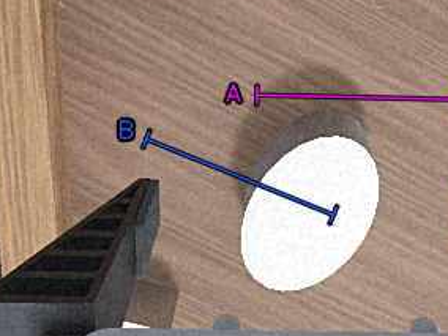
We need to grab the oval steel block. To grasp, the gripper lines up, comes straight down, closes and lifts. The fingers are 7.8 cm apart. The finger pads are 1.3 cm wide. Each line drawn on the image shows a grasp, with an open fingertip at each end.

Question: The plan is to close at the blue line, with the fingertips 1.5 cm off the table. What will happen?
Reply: A finger hits the oval steel block on the way in.
